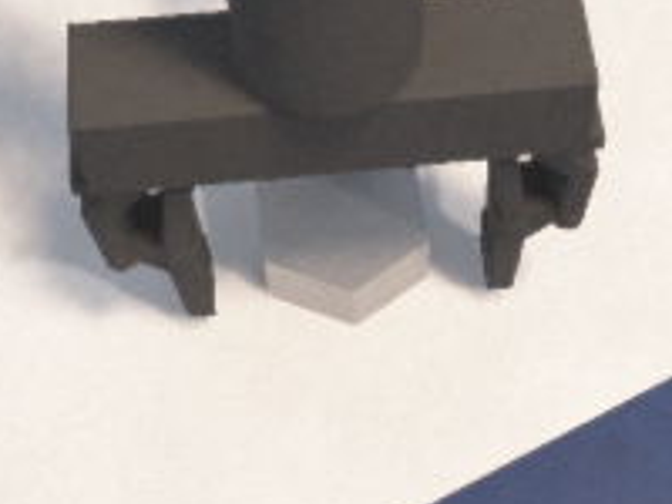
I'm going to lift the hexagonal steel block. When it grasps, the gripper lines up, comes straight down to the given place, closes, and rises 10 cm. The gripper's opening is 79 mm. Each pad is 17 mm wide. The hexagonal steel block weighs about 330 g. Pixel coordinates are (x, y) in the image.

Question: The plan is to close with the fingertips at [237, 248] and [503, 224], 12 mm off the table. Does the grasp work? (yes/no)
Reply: yes
